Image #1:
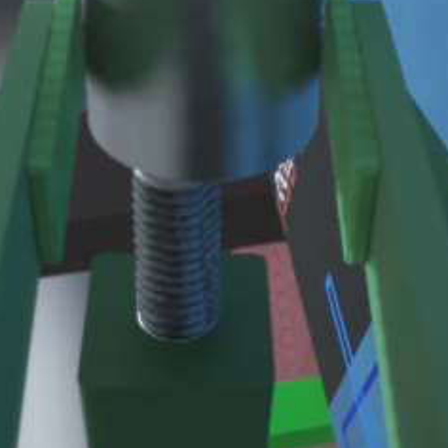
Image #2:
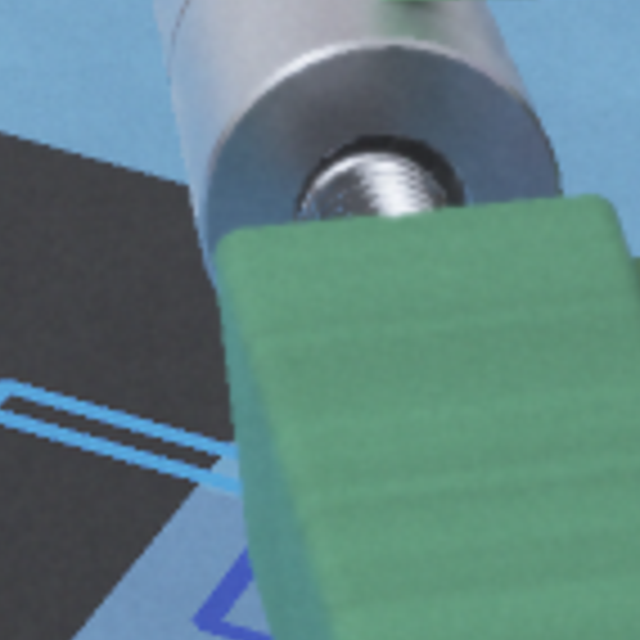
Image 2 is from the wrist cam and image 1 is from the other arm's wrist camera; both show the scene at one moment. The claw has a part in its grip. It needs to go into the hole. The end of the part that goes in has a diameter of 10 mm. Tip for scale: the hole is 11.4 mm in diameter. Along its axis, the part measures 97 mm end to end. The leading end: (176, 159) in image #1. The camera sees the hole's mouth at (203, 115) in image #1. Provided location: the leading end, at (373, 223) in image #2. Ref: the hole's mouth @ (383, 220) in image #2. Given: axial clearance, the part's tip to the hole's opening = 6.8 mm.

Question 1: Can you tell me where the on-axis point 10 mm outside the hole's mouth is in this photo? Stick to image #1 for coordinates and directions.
(203, 190)

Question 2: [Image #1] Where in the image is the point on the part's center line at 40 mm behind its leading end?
(179, 416)

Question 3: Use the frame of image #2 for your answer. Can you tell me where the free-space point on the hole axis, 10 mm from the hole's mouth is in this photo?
(405, 287)

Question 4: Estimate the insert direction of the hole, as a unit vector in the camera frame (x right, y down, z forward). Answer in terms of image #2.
[-0.20, -0.62, 0.75]

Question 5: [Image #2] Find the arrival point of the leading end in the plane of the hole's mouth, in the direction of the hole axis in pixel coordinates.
(360, 179)

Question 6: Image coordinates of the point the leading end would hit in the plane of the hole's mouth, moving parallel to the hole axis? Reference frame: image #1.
(175, 107)

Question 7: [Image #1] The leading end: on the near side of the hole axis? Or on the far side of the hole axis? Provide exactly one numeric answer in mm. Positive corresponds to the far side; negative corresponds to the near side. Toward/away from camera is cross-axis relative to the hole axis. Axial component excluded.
+1.4

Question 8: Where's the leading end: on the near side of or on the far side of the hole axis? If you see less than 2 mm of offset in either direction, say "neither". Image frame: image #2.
near side

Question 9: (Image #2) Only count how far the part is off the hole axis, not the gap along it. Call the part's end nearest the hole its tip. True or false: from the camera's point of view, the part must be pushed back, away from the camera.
True
